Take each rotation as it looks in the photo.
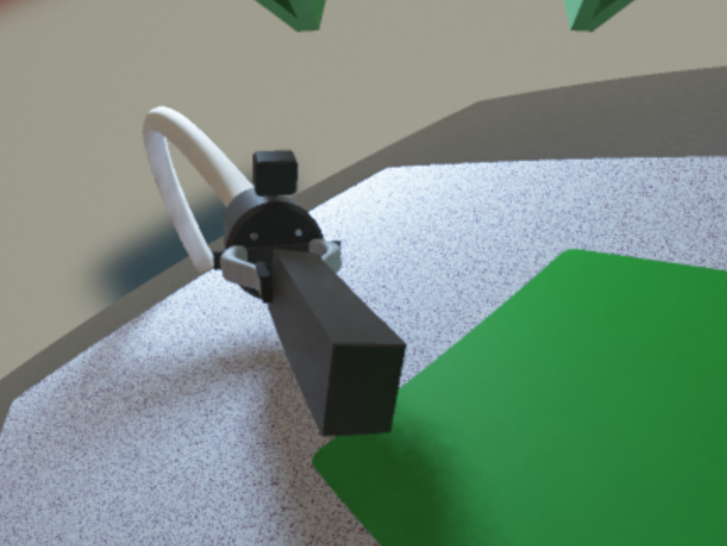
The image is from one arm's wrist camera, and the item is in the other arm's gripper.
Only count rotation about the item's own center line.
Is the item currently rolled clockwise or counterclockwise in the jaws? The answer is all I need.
clockwise

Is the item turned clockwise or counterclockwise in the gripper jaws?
clockwise
